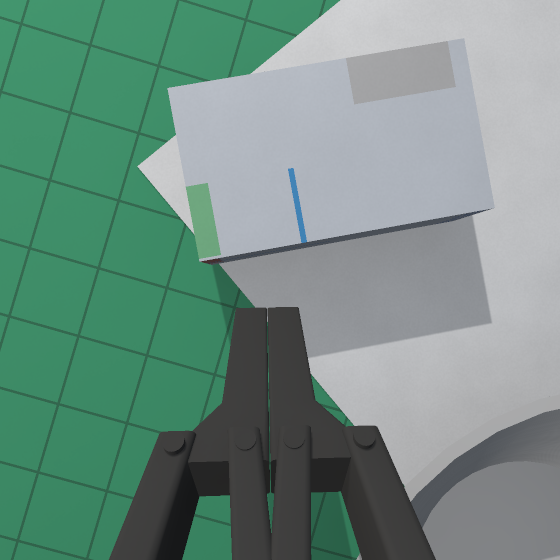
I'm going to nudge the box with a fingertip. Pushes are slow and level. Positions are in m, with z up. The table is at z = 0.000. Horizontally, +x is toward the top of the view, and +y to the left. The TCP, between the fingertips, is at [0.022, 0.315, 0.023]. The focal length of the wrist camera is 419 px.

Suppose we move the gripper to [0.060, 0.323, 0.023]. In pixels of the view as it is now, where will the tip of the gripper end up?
[242, 203]

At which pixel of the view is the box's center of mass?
[326, 161]

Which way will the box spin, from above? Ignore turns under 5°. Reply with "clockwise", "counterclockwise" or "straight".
clockwise
